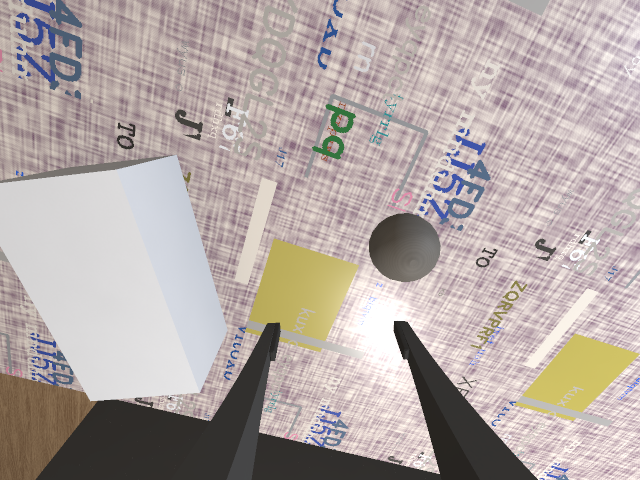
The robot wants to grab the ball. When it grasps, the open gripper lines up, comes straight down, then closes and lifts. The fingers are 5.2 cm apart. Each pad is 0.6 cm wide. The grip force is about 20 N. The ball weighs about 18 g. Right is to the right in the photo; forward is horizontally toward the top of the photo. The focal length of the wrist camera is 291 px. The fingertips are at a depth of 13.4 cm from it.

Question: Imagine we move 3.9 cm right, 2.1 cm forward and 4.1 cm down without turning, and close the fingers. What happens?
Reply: It's held firmly, and lifts cleanly.

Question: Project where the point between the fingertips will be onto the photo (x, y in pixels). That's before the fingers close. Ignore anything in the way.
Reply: (404, 248)

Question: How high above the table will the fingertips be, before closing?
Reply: 2.1 cm

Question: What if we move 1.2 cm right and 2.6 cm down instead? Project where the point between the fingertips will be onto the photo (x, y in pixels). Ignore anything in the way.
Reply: (356, 294)
